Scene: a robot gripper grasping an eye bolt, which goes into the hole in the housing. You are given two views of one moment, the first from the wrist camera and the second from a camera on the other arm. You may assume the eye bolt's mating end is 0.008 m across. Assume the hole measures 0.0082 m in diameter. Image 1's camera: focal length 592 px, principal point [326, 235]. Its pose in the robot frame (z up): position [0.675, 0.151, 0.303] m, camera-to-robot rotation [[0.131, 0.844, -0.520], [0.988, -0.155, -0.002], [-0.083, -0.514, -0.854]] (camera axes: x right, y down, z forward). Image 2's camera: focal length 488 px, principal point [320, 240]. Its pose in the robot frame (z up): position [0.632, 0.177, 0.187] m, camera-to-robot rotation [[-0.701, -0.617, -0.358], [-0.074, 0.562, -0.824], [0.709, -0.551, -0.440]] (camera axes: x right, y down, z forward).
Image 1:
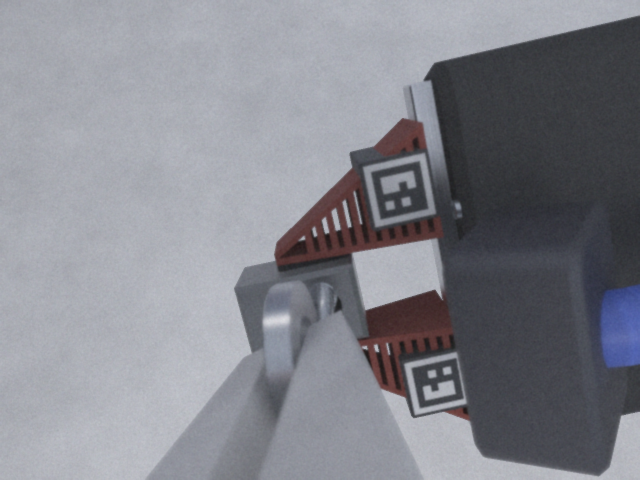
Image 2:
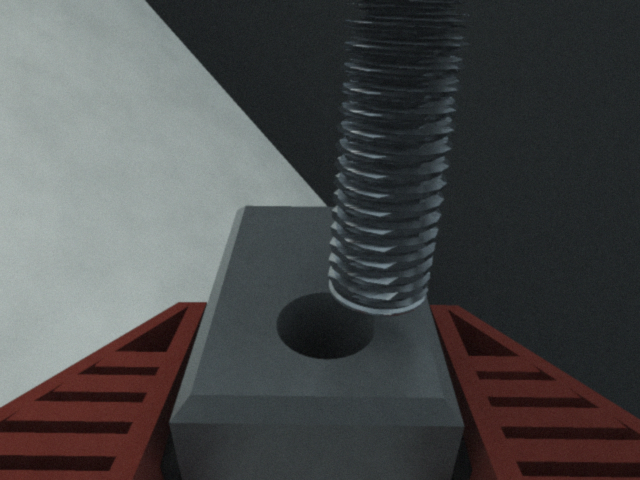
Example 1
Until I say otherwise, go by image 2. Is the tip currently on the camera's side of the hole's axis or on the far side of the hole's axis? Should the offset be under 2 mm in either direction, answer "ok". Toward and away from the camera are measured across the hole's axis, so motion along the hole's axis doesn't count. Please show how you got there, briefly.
Image 2: tip at [376, 290], hole at [326, 323]
Image 1: tip at [321, 297], hole at [326, 306]
Let g be the gap along the axis, d the offset away from image 2's camera, and s the offset to the right in image 2
s ≈ 3.9 mm
In image 2 it looks 2.7 mm out along the axis: 0.75 g + 0.66 d - 0.04 s = 2.7
In image 1 it looks -1.2 mm across the axis (right is positive): -0.98 d - 0.18 s = -1.2
Solving: g = 3.4 mm, d = 0.5 mm
Answer: ok

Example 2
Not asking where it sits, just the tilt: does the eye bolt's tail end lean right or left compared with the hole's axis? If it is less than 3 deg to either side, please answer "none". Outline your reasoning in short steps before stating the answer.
Tip at [376, 290]
10 mm back along its center line: [390, 169]
If it were straight, that would be at [387, 174]
The difference has a component of 3.6 px right
At about 14.47 px/mm, that's 3.6 / 14.47 = 0.2 mm
Its tail end leans asin(0.2 / 10) = 1° that way, so its tip points left
Answer: none

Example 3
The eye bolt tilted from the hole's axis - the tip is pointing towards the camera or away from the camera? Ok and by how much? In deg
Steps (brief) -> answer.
Tip at [376, 290]
10 mm back along its center line: [390, 169]
If it were straight, that would be at [387, 174]
The difference has a component of 5.3 px away from the camera
At about 5.77 px/mm, that's 5.3 / 5.77 = 0.9 mm
Its tail end leans asin(0.9 / 10) = 5° that way, so its tip points towards the camera
Answer: 5 deg towards

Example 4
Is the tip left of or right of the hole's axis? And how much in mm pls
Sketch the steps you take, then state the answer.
Tip at [376, 290], hole at [326, 323]
Gap along the axis ≈ 3.3 mm
Pushed straight in, it lands at [373, 321]
Its miss has a component of 47.6 px right
Scale that way ≈ 12.11 px/mm
Offset = 47.6 / 12.11 = 3.9 mm
Answer: 3.9 mm right
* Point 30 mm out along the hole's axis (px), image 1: [323, 359]
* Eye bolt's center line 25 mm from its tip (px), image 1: [307, 336]
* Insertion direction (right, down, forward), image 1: [0.01, -0.24, 0.97]
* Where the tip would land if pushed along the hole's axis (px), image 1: [321, 292]

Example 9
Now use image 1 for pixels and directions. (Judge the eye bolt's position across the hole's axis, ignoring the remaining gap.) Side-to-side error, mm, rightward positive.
-1.3 mm
